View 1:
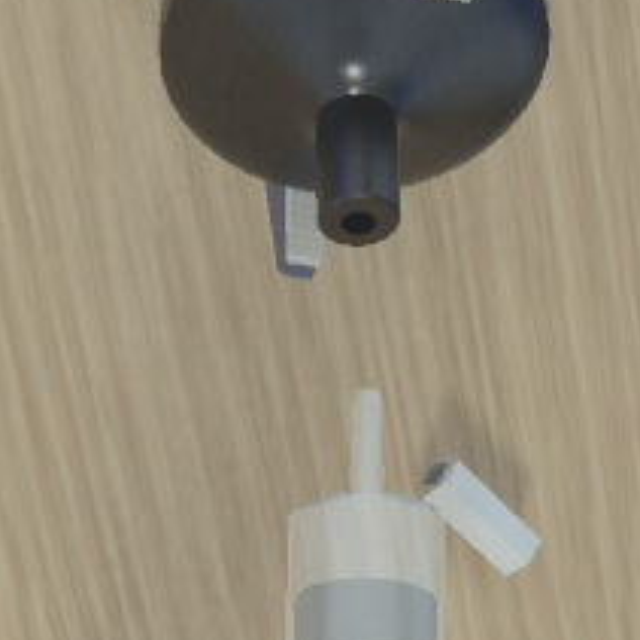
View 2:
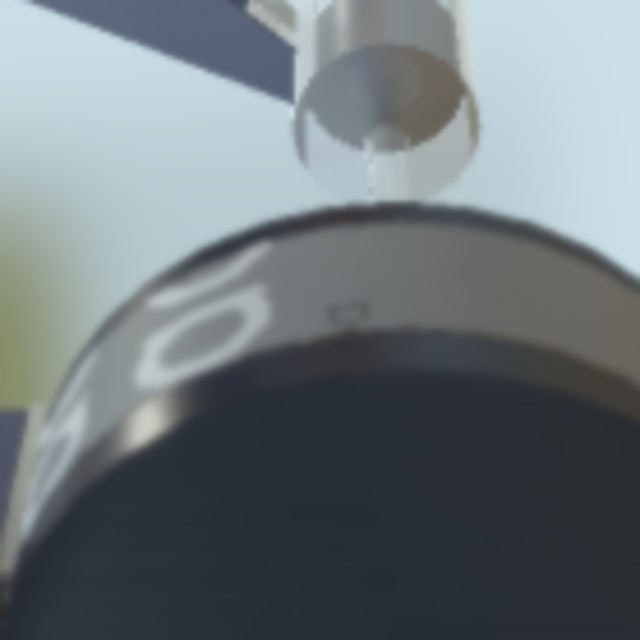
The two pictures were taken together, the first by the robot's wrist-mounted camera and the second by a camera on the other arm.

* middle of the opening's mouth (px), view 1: (358, 223)
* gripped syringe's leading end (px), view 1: (367, 395)
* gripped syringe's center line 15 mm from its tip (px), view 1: (366, 512)
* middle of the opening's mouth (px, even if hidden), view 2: (379, 338)
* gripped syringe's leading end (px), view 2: (389, 215)
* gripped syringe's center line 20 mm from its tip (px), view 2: (385, 110)
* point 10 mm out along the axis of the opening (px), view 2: (376, 274)
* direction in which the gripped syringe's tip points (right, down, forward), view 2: [-0.01, 0.59, -0.80]
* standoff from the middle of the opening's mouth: 22.1 mm
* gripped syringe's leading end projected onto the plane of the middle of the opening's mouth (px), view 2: (399, 349)
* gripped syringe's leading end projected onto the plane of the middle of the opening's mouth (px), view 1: (362, 232)

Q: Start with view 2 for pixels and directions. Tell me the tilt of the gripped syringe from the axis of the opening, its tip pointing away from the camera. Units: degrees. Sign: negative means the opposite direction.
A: 2

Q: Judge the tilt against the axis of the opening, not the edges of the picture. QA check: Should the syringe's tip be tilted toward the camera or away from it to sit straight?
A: The tip should be tilted 2° toward the camera.

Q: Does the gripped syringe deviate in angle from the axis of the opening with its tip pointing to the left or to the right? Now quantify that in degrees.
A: 1 deg left

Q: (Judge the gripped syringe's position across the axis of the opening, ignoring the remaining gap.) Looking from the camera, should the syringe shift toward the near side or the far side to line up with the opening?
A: Near side

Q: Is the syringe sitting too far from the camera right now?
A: Yes

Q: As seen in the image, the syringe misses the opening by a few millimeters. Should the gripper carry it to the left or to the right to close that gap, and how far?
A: To the left, 1.5 mm

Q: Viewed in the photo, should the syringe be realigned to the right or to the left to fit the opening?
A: Left
